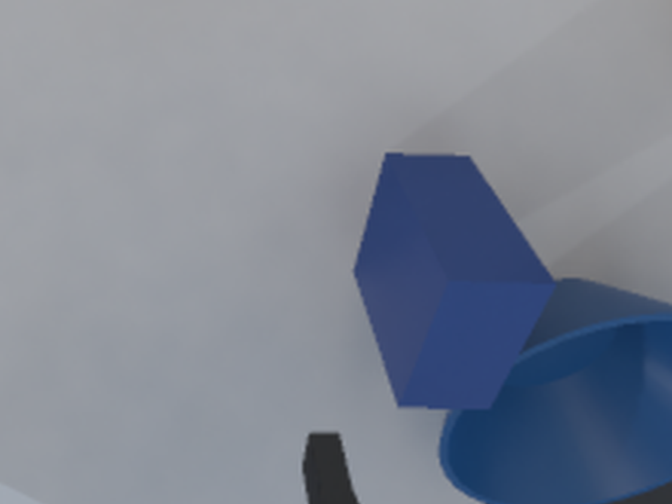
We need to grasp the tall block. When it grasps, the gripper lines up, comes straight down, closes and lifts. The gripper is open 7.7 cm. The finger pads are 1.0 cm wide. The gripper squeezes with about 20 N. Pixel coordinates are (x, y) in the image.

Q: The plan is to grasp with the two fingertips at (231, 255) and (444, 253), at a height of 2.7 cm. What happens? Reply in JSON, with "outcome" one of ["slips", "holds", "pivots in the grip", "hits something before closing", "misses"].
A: {"outcome": "hits something before closing"}
